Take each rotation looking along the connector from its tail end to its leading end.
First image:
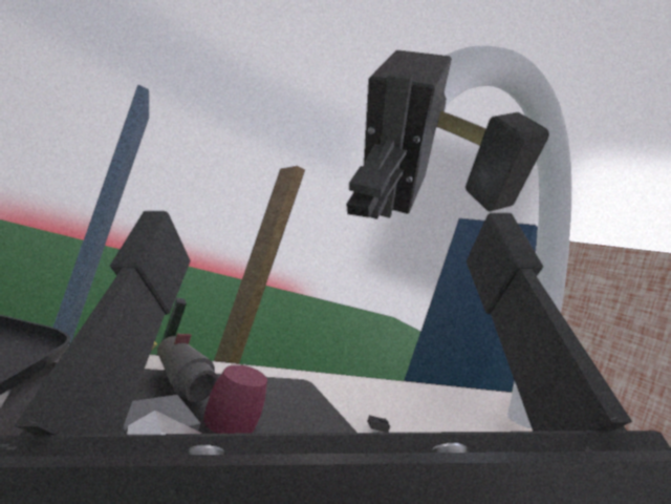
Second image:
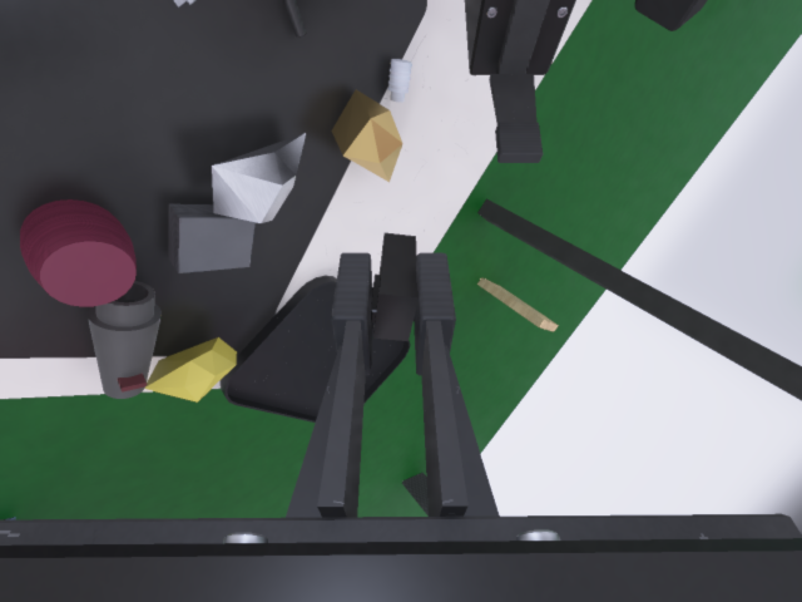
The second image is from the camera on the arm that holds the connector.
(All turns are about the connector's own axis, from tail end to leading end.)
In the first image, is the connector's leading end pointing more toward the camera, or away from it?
Toward

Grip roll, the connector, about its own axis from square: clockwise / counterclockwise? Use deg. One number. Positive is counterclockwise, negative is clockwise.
-6
